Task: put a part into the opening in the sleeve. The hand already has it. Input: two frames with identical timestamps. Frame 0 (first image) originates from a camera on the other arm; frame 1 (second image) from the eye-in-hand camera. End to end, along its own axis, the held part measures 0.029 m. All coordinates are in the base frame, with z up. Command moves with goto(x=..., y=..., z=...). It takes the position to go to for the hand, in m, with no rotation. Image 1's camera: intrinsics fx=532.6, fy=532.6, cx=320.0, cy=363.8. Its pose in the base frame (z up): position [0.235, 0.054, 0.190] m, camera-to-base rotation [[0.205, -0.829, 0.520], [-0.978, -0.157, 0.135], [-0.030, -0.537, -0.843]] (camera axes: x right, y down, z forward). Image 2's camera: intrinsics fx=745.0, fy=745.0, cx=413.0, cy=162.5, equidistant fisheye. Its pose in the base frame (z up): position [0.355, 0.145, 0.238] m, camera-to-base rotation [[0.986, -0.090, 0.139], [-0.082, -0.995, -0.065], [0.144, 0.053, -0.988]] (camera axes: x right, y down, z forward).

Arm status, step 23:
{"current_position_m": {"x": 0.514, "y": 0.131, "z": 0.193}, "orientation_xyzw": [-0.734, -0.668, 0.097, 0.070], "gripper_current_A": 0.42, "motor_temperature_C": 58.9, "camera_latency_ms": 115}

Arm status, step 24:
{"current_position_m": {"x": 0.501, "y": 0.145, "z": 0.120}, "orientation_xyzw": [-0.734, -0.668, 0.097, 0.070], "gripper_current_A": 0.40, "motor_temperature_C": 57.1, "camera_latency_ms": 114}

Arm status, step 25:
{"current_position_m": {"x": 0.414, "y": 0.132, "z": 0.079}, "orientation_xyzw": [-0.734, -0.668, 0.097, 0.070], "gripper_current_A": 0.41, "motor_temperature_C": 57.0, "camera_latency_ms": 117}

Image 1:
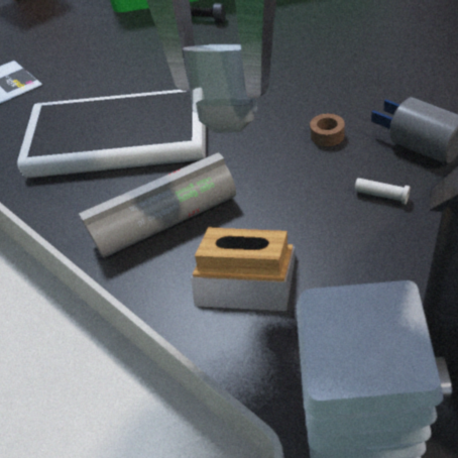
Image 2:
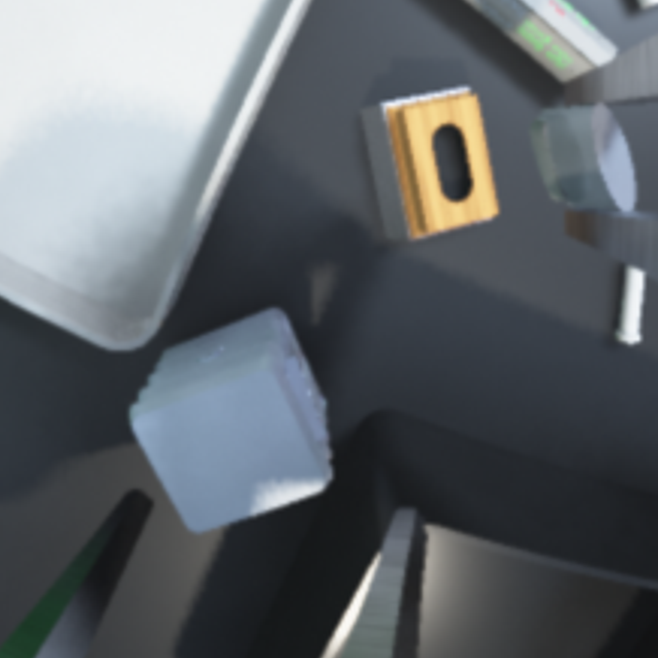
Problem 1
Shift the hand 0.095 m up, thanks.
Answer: goto(x=0.414, y=0.132, z=0.174)
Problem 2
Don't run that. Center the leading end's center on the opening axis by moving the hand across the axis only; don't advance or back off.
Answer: goto(x=0.412, y=0.131, z=0.080)
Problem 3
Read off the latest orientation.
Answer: [-0.734, -0.668, 0.097, 0.070]
